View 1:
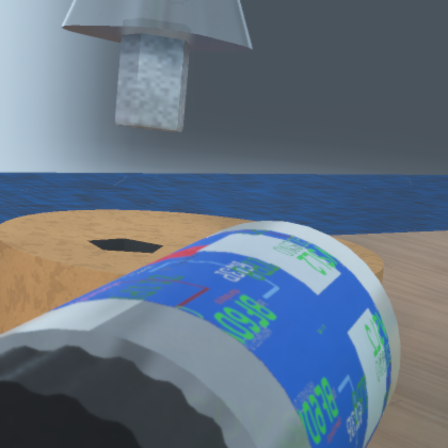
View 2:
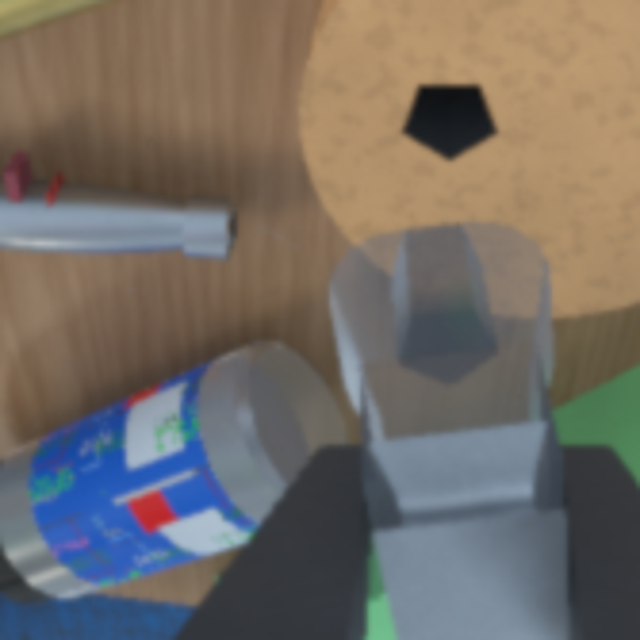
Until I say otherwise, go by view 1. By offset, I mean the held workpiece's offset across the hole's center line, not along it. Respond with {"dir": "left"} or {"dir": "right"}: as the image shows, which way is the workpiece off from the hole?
{"dir": "right"}
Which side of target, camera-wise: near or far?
Near.
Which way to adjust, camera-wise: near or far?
Far.
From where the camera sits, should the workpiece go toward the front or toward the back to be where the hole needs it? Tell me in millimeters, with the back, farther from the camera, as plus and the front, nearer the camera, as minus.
+6.9 mm
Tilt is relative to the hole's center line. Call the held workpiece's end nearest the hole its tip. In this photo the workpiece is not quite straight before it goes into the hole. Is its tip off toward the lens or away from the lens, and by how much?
Toward the lens, 7°
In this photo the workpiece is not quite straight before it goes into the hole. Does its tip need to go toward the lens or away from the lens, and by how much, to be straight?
Away from the lens, 7°
